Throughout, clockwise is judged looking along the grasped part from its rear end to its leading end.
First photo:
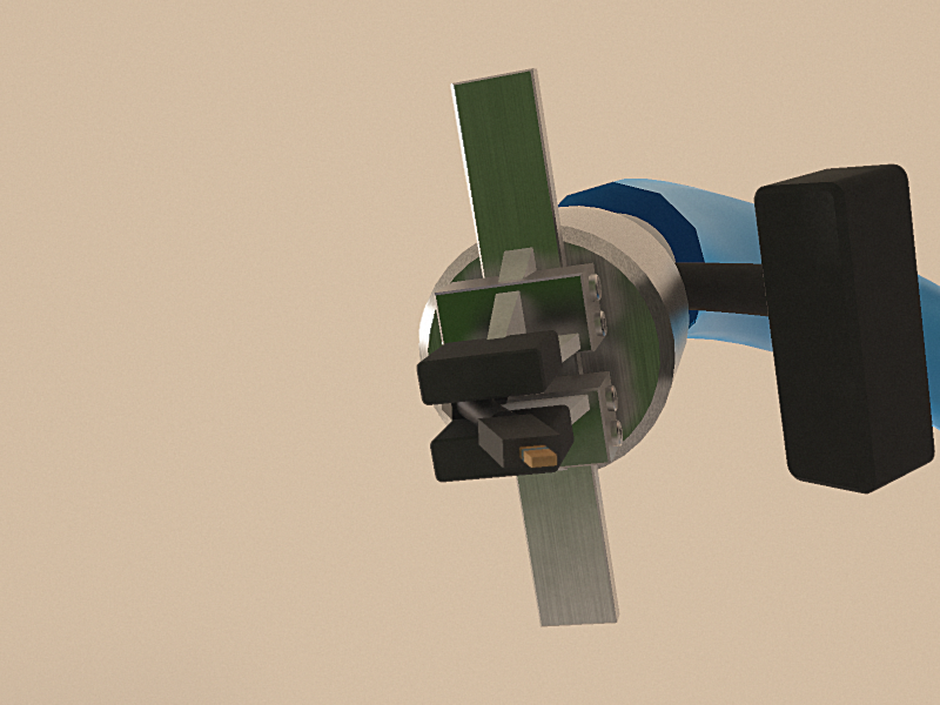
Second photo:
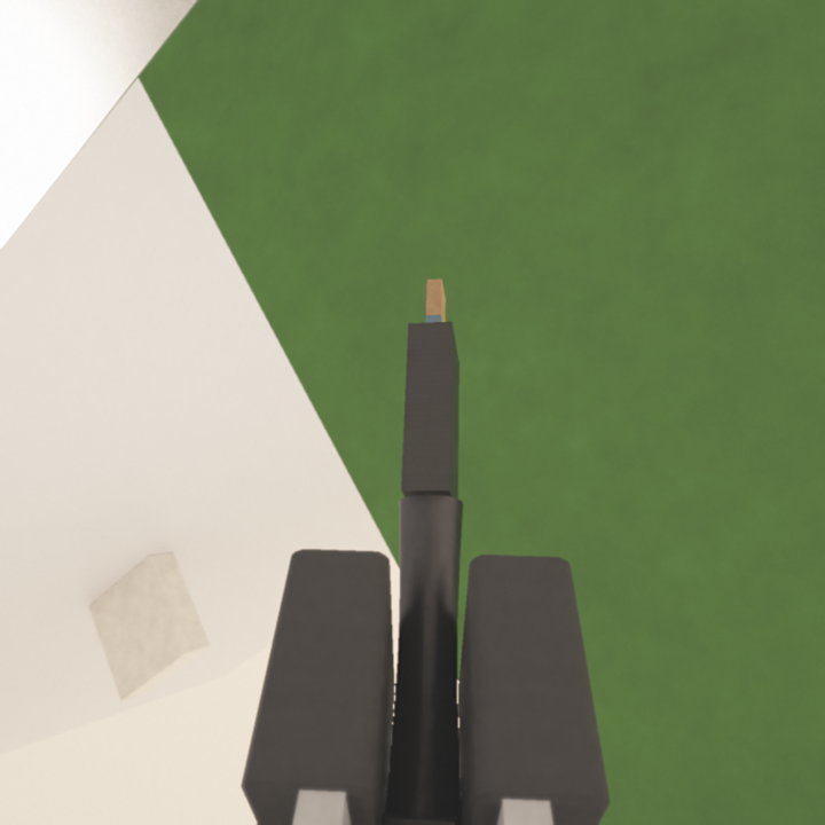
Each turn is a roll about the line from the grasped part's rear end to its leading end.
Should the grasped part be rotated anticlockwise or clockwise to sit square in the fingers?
clockwise
